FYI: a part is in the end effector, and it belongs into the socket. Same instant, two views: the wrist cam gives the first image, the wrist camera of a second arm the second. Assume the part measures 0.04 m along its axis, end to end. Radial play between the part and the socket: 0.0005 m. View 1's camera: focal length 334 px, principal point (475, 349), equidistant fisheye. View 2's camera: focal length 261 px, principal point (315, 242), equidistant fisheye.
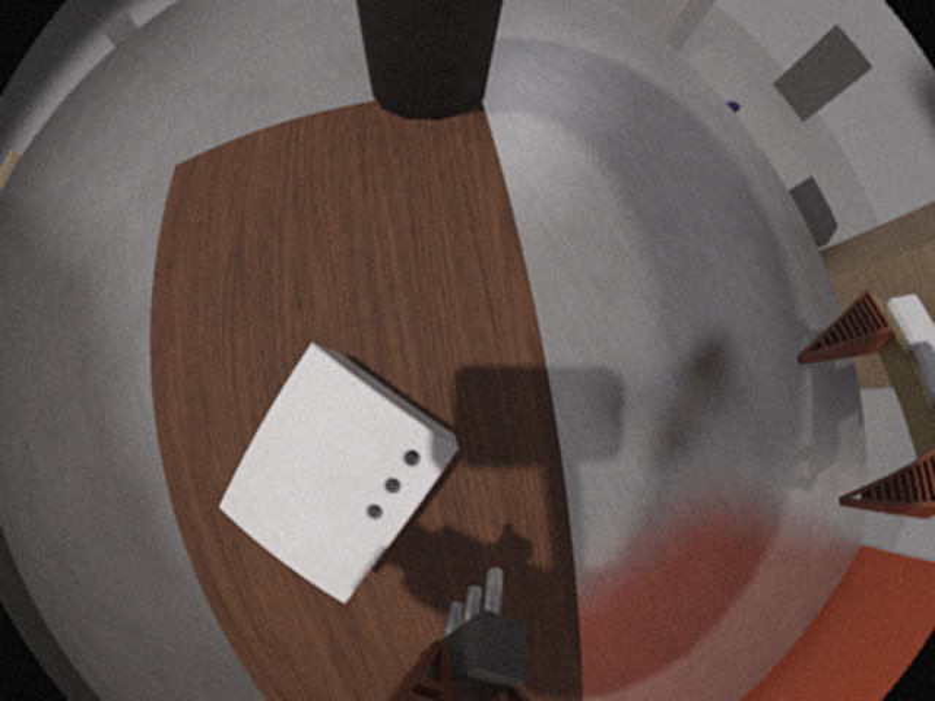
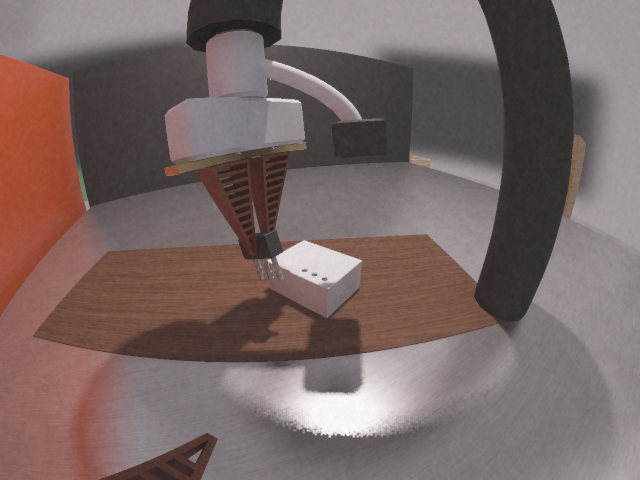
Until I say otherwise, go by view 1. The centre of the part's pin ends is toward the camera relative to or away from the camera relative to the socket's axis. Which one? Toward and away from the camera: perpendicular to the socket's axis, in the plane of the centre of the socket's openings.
Away
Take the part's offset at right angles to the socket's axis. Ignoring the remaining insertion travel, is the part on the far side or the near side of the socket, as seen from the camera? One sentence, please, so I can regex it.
It is on the far side.
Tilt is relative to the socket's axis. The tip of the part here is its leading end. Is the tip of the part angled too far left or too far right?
Too far right
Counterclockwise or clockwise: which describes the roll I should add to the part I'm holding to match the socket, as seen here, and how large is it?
Clockwise, 3°.
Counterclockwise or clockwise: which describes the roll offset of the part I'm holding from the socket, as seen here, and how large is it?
Counterclockwise, 3°.
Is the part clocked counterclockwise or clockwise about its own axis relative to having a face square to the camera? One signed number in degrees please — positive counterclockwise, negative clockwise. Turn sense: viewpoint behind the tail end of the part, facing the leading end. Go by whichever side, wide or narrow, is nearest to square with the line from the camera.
-27
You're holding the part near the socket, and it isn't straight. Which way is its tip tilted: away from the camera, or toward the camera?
toward
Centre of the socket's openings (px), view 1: (392, 486)
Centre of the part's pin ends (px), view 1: (475, 590)
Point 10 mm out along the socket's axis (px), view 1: (388, 495)
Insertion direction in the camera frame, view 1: [-0.10, 0.12, 0.99]
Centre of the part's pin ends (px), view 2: (271, 278)
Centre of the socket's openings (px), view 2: (314, 274)
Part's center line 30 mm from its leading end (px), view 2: (259, 246)
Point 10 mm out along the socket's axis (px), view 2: (314, 265)
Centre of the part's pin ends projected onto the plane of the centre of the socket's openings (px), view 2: (272, 289)
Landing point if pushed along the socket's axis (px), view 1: (471, 574)
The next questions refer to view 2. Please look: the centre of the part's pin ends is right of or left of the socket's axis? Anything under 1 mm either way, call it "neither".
Left
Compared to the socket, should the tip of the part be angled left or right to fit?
Left.
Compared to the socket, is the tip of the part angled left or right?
Right.
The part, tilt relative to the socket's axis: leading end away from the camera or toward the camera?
Toward
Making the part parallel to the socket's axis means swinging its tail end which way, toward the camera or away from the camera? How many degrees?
Toward, 14°
